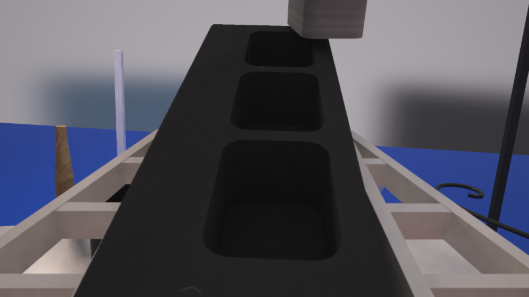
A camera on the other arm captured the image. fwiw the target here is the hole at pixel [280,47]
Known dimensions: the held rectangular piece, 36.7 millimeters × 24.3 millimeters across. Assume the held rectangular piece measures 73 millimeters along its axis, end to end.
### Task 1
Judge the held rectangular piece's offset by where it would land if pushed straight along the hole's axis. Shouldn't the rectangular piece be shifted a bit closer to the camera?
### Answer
Yes

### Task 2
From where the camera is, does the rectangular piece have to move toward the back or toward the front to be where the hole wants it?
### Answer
front

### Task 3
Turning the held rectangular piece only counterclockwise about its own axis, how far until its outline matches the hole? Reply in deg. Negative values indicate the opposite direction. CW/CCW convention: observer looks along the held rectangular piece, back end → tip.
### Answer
-11

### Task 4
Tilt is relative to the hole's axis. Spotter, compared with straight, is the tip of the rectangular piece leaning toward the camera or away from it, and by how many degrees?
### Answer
Toward the camera, 8°

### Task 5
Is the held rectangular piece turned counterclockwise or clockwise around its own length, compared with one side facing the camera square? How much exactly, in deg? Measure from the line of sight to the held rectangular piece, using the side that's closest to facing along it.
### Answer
16° counterclockwise

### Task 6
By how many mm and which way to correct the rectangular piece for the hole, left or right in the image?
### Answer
16 mm left

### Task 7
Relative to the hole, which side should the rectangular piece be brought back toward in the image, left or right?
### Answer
Left
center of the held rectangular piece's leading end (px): x=322, y=29
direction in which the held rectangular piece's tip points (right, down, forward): [-0.03, 0.90, 0.44]
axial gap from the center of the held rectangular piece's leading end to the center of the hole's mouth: 3 mm
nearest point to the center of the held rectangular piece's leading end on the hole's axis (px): x=280, y=40
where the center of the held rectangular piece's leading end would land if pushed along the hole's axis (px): x=321, y=36
